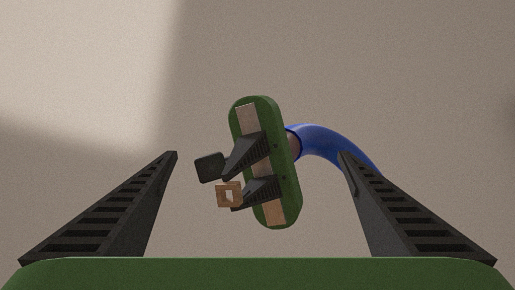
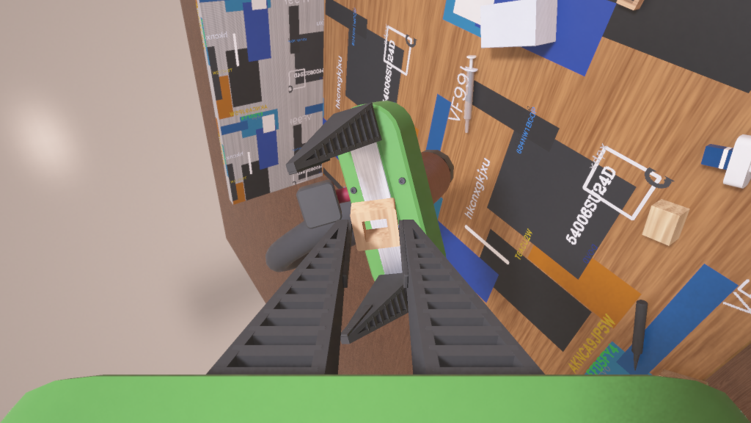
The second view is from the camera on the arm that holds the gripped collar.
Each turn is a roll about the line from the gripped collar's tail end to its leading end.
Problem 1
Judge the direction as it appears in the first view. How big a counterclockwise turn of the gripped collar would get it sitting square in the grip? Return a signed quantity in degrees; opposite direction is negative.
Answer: 8
